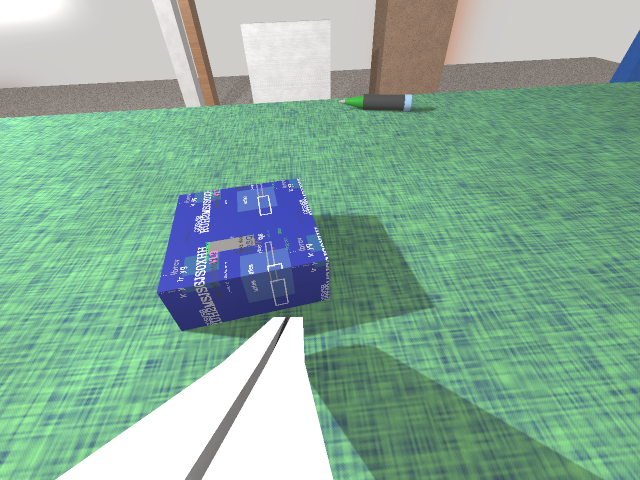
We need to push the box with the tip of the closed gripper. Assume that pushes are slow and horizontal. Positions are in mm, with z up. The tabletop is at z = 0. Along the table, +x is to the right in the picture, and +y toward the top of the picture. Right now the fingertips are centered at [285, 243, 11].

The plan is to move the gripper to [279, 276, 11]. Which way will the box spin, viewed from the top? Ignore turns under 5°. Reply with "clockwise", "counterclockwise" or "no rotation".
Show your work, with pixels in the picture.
The push goes from [289, 333] to [281, 276].
In the picture, it goes mostly up.
The center of mass is at [248, 243]. Projected to the push's height, it's at [249, 248].
The push's line passes right of the center of mass.
Pushing up, right of the center of mass, turns it counterclockwise.
Answer: counterclockwise

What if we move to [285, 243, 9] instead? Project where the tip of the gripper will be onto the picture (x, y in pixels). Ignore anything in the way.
[289, 336]
